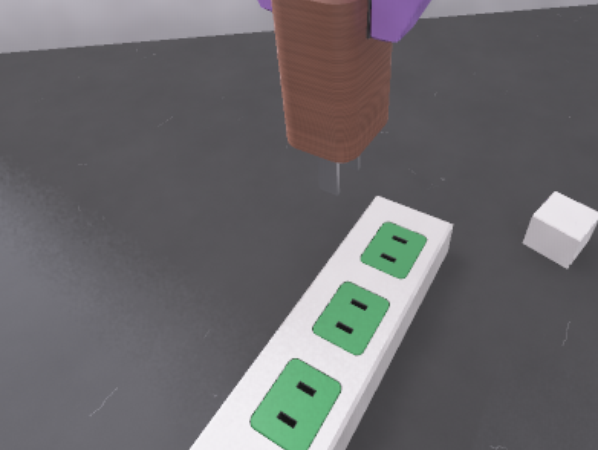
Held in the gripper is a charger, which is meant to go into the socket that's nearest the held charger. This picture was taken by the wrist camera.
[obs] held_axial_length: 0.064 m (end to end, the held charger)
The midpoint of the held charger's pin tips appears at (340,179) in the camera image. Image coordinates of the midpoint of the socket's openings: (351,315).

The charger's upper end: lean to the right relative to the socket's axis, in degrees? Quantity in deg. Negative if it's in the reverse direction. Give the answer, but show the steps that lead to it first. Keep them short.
Tip at (340,179)
50 mm back along its center line: (336,26)
If it were straight, that would be at (336,25)
The difference has a component of 0.6 px to the left
At about 4.14 px/mm, that's 0.6 / 4.14 = 0.1 mm
Its upper end leans asin(0.1 / 50) = 0° that way
Answer: 0
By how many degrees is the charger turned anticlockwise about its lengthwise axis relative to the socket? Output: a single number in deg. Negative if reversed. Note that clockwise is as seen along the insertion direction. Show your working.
Across its tip, its midline runs from (331,175) to (349,182)
Matched to the socket, that would run from (331,175) to (349,182)
So it's rolled about 0°
Answer: 0
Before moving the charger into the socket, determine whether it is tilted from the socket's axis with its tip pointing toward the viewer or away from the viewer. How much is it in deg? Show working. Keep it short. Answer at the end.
If it were straight, the charger would be seen about 48° from end-on
It's seen about 47° from end-on
Its upper end leans 48 - 47 = 1° toward the viewer, so its tip points away from the viewer
Answer: Away, 1°
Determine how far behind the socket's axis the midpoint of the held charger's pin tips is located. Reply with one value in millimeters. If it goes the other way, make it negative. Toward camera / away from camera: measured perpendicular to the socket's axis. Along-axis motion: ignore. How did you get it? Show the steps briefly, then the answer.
Tip at (340,179), socket at (351,315)
Gap along the axis ≈ 80.5 mm
Pushed straight in, it lands at (343,320)
Its miss has a component of 4.9 px toward the viewer
Scale that way ≈ 2.11 px/mm
Offset = 4.9 / 2.11 = 2.3 mm
Answer: -2.3
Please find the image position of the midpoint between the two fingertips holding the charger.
(333,20)
